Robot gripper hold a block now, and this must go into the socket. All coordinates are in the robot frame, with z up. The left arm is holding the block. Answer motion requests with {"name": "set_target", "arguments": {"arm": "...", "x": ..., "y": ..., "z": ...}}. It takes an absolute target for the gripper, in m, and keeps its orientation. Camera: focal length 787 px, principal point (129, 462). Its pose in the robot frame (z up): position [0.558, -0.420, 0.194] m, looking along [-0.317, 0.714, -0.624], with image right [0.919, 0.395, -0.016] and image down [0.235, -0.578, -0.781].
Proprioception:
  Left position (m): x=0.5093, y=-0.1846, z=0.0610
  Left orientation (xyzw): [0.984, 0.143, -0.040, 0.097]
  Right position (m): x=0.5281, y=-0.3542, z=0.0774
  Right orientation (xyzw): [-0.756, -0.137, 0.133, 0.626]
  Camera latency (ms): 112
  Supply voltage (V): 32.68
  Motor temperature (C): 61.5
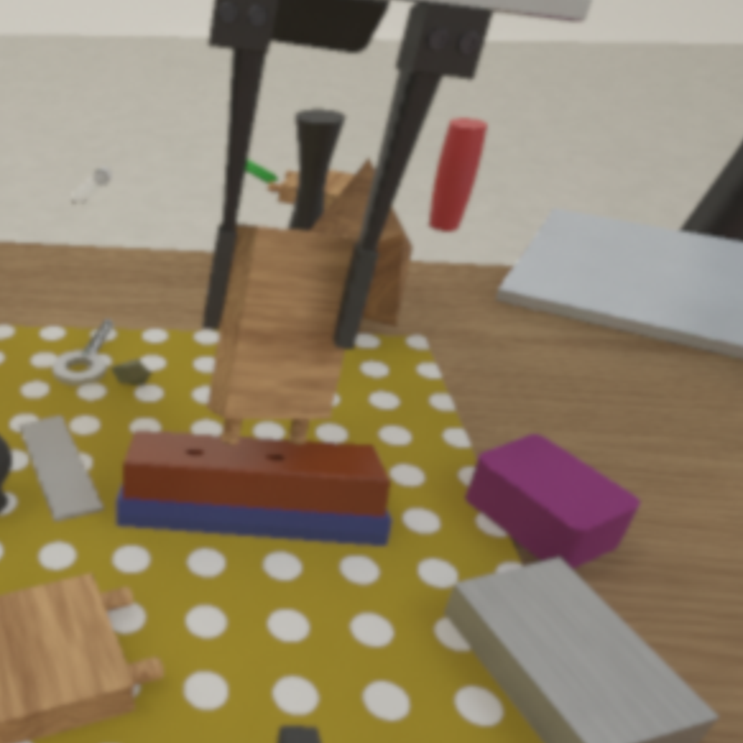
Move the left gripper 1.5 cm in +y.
{"name": "set_target", "arguments": {"arm": "left", "x": 0.5093, "y": -0.1696, "z": 0.0610}}
